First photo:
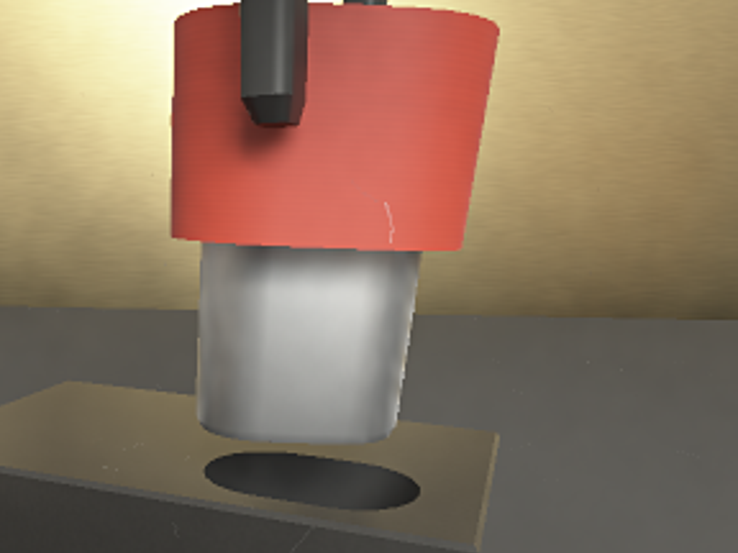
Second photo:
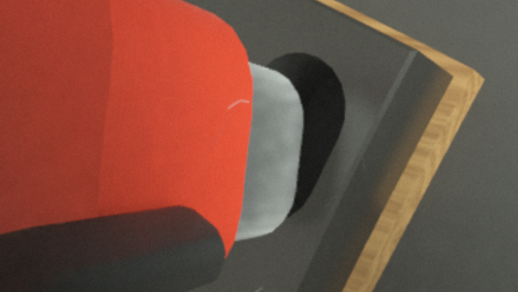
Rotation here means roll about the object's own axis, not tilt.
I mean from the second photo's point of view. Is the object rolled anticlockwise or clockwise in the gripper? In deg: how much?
Anticlockwise, 22°
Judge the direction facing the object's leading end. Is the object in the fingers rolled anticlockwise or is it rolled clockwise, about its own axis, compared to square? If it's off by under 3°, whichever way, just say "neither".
Clockwise
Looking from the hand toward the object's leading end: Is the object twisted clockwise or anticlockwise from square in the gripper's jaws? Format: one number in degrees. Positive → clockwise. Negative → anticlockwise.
-22
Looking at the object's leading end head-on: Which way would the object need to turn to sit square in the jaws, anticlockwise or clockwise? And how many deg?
Anticlockwise, 22°
